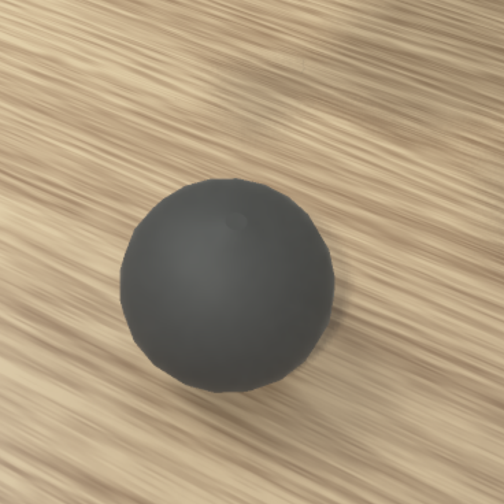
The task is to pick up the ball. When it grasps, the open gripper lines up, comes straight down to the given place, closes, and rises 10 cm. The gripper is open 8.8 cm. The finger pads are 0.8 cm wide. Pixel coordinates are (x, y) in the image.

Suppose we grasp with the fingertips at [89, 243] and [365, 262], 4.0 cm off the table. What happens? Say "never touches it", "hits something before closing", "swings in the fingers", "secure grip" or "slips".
secure grip
